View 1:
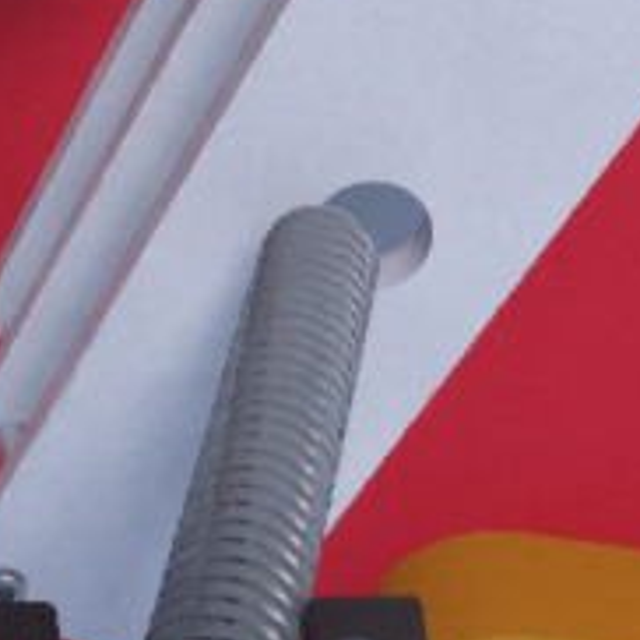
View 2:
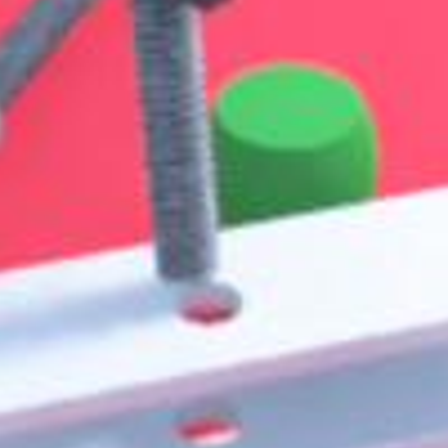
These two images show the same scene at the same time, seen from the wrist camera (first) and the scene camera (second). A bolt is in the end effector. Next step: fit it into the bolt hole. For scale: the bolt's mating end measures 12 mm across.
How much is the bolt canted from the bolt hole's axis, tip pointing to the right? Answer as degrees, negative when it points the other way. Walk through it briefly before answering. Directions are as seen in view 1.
Tip at (320, 257)
50 mm back along its center line: (239, 579)
If it were straight, that would be at (361, 620)
The difference has a component of 114.3 px to the left
At about 12.47 px/mm, that's 114.3 / 12.47 = 9.2 mm
Its rear end leans asin(9.2 / 50) = 11° that way, so its tip points to the right
Answer: 11

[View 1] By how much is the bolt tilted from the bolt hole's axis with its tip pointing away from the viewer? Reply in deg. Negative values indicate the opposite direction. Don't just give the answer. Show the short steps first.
Tip at (320, 257)
50 mm back along its center line: (239, 579)
If it were straight, that would be at (361, 620)
The difference has a component of 47.1 px toward the viewer
At about 9.07 px/mm, that's 47.1 / 9.07 = 5.2 mm
Its rear end leans asin(5.2 / 50) = 6° that way, so its tip points away from the viewer
Answer: 6

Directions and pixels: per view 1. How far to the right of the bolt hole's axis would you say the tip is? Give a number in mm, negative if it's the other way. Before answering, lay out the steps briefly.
Tip at (320, 257), bolt hole at (370, 237)
Gap along the axis ≈ 4.0 mm
Pushed straight in, it lands at (318, 234)
Its miss has a component of 51.8 px to the left
Scale that way ≈ 10.06 px/mm
Offset = 51.8 / 10.06 = 5.1 mm
Answer: -5.1

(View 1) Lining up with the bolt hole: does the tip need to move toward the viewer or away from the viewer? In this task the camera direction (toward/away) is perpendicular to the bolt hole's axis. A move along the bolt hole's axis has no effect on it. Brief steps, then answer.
View 1: tip at (320, 257), bolt hole at (370, 237)
View 2: tip at (188, 270), bolt hole at (208, 303)
Let g be the gap along the axis, d the offset away from view 1's camera, and s the offset to the right in view 1
s ≈ -5.2 mm
In view 1 it looks 1.1 mm out along the axis: 0.56 g + 0.83 d + 0.02 s = 1.1
In view 2 it looks 5.6 mm out along the axis: 0.77 g - 0.51 d - 0.37 s = 5.6
Solving: g = 4.0 mm, d = -1.2 mm
Answer: away
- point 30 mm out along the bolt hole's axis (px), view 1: (398, 432)
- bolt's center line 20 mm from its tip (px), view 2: (178, 167)
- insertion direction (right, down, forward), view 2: [-0.05, 0.85, 0.52]
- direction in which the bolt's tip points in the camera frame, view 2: [0.05, 0.94, 0.35]
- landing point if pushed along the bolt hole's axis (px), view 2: (188, 288)

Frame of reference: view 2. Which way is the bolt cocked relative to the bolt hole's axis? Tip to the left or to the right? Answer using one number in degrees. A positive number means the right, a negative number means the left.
5

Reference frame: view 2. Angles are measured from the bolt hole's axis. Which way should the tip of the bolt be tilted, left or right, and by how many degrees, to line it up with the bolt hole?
Left, 5 degrees

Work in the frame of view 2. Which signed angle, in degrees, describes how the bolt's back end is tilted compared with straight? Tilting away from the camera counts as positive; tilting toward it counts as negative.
+11°

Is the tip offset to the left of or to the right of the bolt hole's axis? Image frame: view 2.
left

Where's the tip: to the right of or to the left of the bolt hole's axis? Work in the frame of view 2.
left
